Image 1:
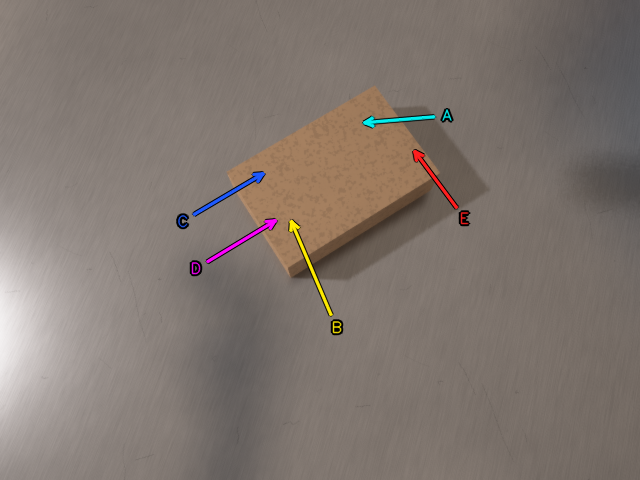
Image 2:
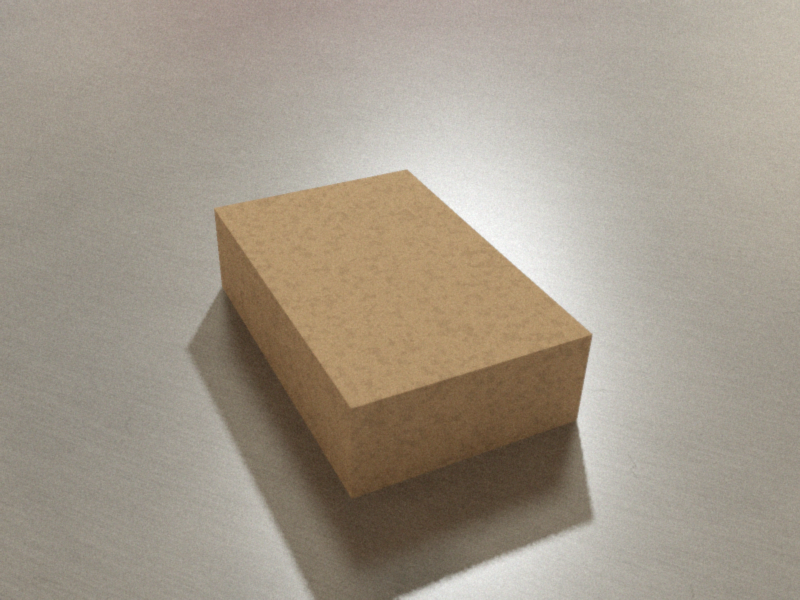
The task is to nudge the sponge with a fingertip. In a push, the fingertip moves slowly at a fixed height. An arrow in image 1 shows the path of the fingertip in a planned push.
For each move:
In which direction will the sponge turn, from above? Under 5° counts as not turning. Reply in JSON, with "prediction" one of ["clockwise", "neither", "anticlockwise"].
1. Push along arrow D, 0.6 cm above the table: {"prediction": "neither"}
